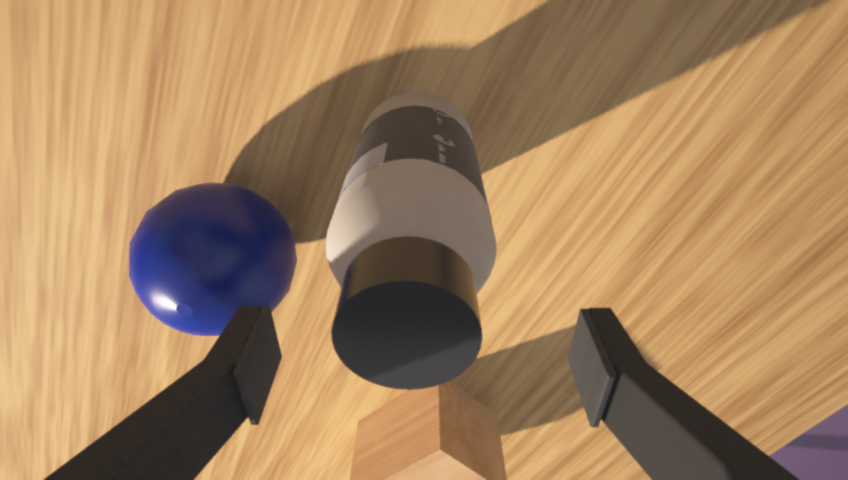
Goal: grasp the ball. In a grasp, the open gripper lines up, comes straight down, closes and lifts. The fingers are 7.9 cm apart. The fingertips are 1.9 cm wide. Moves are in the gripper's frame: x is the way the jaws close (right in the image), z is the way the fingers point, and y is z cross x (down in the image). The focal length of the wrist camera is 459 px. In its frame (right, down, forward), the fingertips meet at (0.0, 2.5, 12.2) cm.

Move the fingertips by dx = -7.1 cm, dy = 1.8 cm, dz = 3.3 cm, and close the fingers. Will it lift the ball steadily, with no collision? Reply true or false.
true
